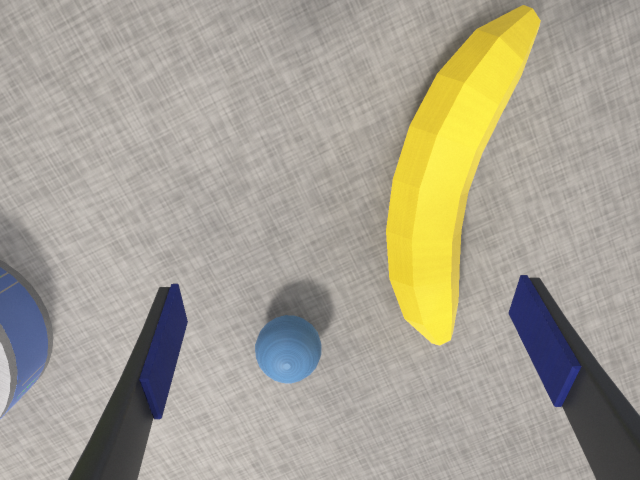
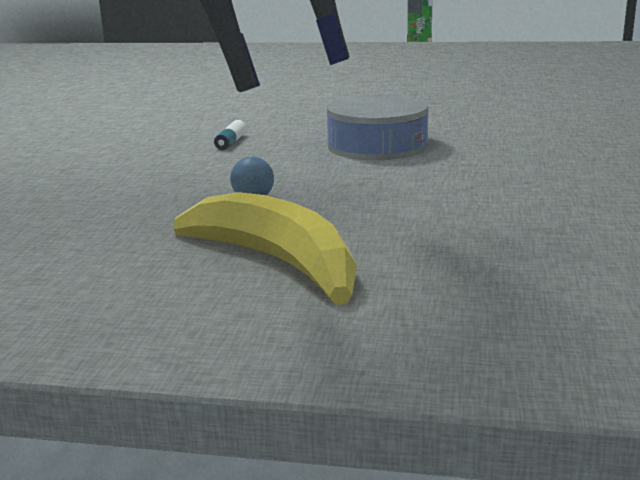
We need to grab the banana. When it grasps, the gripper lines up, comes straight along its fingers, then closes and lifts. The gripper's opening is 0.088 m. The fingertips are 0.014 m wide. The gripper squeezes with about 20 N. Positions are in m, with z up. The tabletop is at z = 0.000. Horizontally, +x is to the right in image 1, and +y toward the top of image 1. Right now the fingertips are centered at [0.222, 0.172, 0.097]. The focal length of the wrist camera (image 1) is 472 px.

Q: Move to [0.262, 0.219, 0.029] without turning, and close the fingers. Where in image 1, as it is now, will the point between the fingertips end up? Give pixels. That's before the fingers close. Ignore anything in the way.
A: [442, 112]

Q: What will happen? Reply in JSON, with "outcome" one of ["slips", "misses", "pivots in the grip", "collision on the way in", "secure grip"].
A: {"outcome": "slips"}
